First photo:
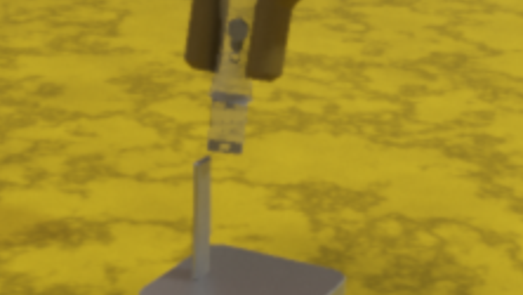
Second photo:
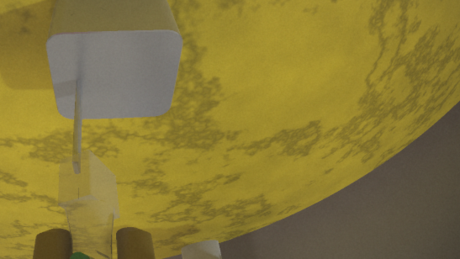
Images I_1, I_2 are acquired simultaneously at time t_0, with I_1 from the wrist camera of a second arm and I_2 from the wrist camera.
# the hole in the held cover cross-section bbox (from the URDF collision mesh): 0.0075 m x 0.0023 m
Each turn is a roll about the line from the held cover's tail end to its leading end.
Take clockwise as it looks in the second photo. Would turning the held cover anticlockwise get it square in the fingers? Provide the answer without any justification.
No
